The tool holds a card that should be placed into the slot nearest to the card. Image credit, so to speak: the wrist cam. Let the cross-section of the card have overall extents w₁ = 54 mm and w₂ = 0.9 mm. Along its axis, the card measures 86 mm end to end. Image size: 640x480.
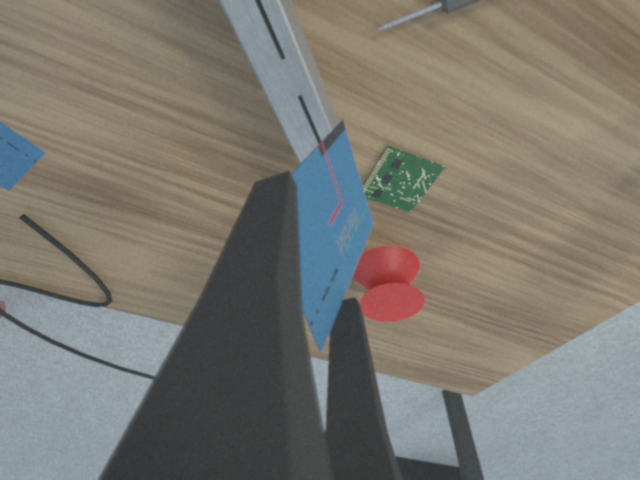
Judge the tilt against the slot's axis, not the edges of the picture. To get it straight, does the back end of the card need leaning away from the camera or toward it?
Away from the camera
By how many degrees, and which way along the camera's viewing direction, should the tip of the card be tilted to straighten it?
13° toward the camera
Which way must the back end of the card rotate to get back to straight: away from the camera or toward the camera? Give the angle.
Away from the camera, 13°
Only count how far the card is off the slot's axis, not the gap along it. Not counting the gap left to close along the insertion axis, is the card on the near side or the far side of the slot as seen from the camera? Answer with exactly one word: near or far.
near
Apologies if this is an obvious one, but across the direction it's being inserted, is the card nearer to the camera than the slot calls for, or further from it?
nearer
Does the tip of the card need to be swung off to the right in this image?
No.
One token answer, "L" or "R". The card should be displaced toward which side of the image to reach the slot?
L
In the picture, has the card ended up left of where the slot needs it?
No
